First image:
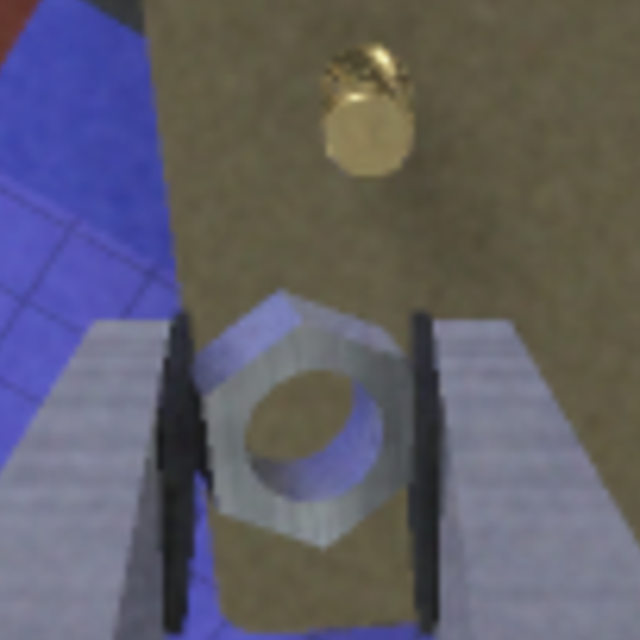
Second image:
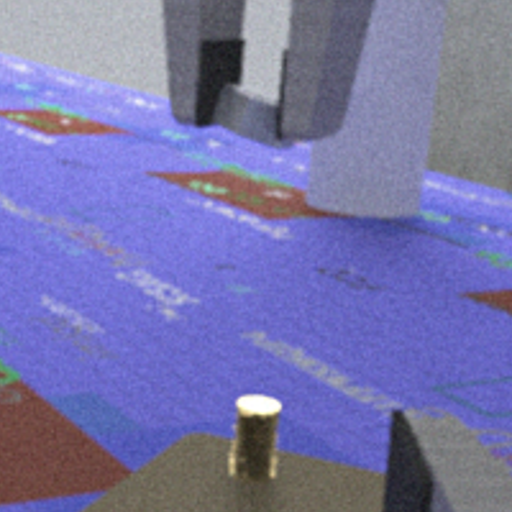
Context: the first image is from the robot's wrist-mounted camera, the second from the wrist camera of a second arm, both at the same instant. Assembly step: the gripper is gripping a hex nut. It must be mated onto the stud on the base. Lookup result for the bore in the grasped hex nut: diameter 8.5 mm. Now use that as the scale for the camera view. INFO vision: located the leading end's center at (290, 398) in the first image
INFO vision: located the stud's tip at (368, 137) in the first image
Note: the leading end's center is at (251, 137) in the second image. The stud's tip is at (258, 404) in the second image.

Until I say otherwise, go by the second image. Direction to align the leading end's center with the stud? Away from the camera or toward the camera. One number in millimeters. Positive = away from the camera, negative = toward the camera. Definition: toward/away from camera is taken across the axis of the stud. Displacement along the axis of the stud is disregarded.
-2.3

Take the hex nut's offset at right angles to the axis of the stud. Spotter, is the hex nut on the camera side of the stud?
No

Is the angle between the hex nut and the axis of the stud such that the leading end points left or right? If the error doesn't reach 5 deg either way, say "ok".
left
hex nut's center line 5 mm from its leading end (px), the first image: (307, 426)
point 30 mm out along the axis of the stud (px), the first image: (378, 286)
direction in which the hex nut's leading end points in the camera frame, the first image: [-0.23, -0.28, 0.93]
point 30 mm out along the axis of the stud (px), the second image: (275, 238)
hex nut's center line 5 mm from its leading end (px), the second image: (262, 108)
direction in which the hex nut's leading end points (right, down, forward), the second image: [-0.32, 0.90, 0.30]
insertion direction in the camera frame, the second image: [-0.06, 0.95, 0.32]
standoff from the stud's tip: 46.5 mm
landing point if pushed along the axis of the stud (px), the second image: (228, 397)
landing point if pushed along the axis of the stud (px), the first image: (297, 139)

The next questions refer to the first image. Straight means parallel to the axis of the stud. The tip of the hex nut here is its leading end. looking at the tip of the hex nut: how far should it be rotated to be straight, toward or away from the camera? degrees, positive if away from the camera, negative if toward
-8°

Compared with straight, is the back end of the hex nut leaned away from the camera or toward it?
Toward the camera

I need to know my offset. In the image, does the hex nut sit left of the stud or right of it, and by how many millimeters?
Left of it, 6.0 mm

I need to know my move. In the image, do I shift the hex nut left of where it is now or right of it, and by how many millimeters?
Right of it, 6.0 mm
